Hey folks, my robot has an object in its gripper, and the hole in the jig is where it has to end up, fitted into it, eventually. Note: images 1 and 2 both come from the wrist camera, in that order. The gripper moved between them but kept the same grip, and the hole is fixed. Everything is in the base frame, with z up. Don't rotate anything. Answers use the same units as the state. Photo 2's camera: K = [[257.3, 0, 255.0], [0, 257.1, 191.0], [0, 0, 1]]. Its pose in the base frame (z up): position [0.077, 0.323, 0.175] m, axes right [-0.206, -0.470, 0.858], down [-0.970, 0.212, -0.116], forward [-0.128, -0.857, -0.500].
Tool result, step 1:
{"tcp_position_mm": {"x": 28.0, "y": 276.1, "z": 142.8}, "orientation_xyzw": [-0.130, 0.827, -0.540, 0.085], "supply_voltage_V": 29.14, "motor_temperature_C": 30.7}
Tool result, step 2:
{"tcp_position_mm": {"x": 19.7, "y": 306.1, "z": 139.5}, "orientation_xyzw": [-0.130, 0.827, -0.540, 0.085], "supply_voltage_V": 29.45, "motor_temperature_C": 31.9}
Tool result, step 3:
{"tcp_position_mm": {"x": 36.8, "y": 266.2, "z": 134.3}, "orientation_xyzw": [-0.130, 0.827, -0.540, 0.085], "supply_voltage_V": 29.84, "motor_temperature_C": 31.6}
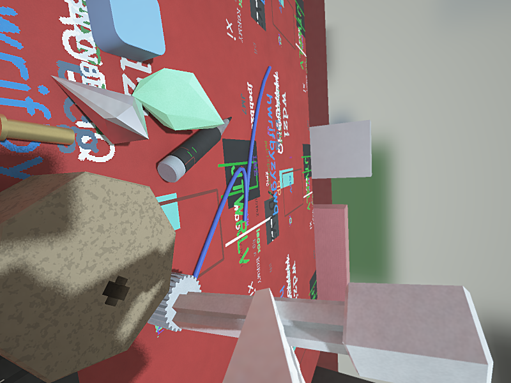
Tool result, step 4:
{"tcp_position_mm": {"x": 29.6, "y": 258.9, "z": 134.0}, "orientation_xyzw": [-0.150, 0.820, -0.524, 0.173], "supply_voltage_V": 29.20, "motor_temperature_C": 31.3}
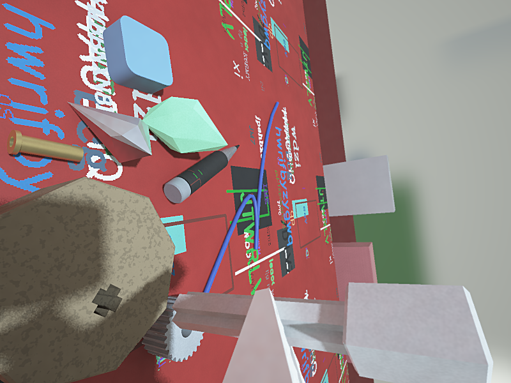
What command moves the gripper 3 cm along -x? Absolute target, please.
{"x": -0.4, "y": 258.9, "z": 134.0}
